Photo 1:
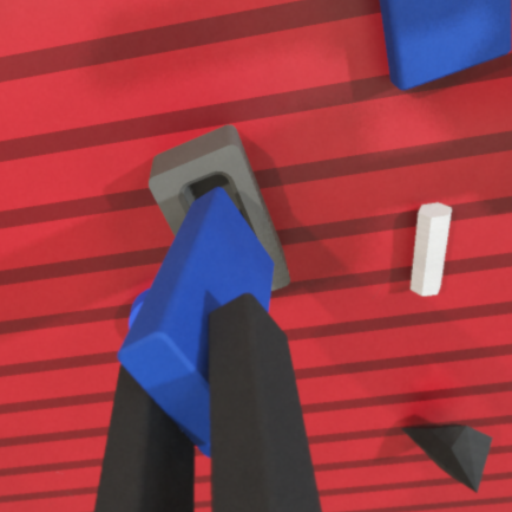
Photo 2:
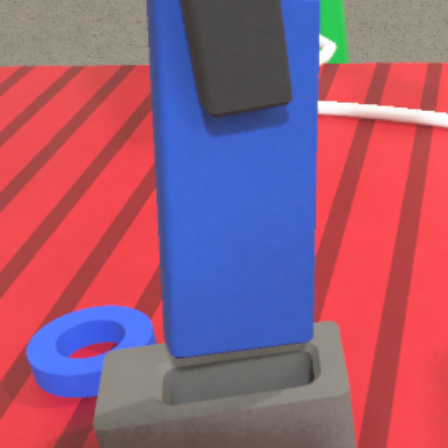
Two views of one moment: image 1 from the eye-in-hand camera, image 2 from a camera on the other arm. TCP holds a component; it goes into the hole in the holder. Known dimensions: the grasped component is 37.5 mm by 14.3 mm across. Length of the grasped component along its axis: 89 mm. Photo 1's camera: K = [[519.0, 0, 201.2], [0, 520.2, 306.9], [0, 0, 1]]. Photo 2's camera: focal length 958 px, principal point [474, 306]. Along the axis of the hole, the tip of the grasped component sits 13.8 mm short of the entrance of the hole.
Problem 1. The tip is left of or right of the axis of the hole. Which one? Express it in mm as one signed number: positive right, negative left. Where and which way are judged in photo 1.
4.0

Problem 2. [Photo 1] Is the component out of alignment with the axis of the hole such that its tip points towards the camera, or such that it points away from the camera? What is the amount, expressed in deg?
Away, 5 deg

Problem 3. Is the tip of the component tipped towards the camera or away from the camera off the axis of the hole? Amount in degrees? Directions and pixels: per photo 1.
Away, 5 deg

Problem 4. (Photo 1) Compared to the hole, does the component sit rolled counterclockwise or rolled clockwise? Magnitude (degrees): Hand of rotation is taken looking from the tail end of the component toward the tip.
Counterclockwise, 13 deg

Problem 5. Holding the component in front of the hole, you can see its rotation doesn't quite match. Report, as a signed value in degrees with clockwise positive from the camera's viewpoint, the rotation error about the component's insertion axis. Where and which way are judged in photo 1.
-13 degrees

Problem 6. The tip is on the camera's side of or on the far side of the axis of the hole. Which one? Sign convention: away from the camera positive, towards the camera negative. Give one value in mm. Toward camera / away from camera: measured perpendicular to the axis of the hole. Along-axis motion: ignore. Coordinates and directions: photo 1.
-3.8
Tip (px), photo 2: [239, 339]
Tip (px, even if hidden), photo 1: [233, 235]
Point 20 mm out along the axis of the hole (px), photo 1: [224, 253]
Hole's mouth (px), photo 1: [222, 227]
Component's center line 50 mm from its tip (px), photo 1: [213, 308]
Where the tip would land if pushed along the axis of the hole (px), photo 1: [231, 217]
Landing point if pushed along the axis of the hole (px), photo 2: [247, 380]

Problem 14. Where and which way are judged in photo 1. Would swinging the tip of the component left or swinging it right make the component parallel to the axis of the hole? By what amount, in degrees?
Left, 9 deg
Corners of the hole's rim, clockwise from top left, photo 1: [179, 190], [224, 172], [261, 260], [220, 274]
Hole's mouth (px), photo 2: [237, 371]
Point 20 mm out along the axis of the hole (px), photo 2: [226, 311]

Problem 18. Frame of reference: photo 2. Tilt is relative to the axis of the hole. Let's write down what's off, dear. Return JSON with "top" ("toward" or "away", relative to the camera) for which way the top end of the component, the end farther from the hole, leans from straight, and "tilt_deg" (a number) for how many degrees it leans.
{"top": "away", "tilt_deg": 7}

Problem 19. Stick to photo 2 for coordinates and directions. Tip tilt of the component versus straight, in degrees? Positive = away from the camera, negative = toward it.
-7°
